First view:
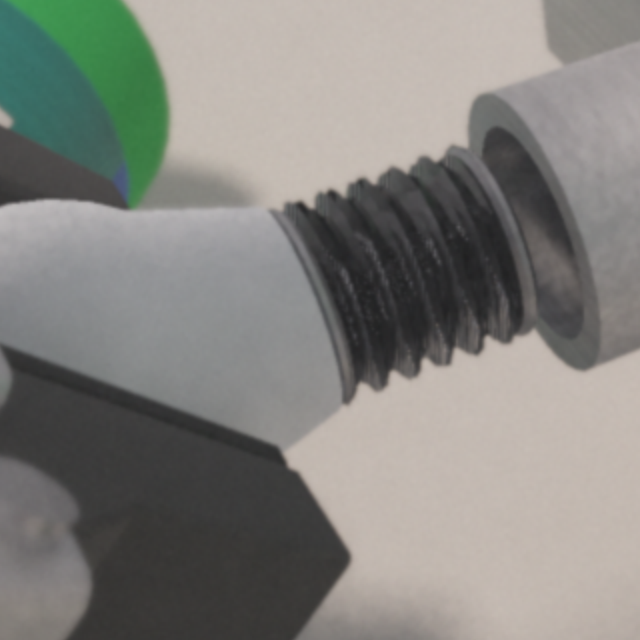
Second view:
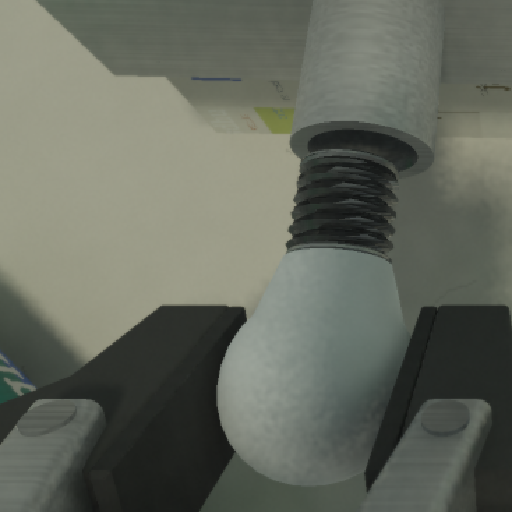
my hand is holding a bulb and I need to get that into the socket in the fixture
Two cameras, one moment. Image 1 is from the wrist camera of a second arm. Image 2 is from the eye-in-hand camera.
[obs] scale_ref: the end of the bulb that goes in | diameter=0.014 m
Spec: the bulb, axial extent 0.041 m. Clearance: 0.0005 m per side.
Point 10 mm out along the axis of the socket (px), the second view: (355, 220)
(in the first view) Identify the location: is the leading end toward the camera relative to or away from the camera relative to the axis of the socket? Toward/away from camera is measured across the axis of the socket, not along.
Away
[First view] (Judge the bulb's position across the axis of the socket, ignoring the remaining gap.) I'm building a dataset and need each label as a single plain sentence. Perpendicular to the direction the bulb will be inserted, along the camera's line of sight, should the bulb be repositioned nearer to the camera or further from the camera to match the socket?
It should be repositioned nearer to the camera.
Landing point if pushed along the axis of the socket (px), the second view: (352, 155)
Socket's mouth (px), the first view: (531, 234)
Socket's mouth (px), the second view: (363, 153)
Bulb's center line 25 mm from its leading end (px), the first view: (128, 370)
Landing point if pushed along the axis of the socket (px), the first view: (522, 230)
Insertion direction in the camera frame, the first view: [0.84, -0.36, 0.40]
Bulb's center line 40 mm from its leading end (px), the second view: (310, 477)
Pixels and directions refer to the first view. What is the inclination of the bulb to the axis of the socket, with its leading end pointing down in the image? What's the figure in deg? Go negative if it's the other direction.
0.4
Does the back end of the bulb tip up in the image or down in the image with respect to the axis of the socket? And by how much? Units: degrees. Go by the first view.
Up, 0.4°
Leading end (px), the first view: (496, 239)
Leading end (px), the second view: (351, 167)
